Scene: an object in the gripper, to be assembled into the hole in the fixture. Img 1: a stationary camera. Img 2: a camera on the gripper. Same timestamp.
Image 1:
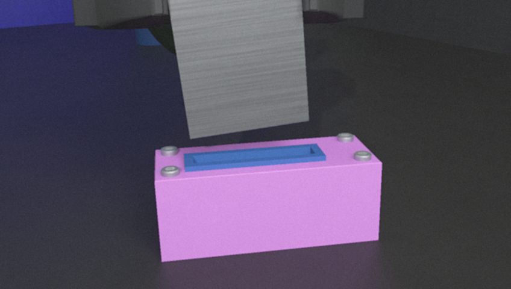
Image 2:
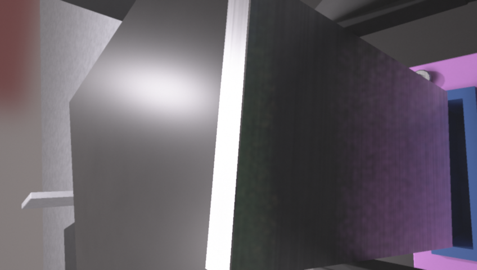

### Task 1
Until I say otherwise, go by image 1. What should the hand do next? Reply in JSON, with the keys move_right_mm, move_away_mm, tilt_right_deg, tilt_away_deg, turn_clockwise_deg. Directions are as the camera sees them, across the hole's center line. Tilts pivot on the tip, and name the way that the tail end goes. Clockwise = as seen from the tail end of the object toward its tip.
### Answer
{"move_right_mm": 1.4, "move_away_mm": 1.2, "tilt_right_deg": 4, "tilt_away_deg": 7, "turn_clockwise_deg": 0}
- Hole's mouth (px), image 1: (253, 154)
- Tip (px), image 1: (249, 126)
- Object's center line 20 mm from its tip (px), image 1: (243, 75)
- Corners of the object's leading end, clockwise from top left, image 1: (189, 132), (305, 114), (308, 120), (190, 139)
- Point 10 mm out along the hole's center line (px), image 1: (253, 129)
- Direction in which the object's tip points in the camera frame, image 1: [0.10, 0.89, 0.44]
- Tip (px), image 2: (438, 166)
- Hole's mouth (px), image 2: (452, 172)
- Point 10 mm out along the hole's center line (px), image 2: (444, 172)
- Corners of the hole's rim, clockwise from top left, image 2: (433, 102), (462, 98), (473, 249), (442, 245)
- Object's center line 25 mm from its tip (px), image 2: (395, 156)
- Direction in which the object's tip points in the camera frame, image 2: [0.79, 0.15, 0.60]
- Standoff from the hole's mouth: 11.4 mm
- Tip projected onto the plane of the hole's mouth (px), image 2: (448, 167)
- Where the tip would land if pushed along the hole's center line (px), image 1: (250, 155)
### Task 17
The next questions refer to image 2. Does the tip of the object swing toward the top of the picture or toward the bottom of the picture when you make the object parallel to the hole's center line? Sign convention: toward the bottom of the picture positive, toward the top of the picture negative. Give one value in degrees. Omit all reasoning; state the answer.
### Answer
-5.1
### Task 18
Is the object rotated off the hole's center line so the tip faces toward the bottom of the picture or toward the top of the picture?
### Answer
Down
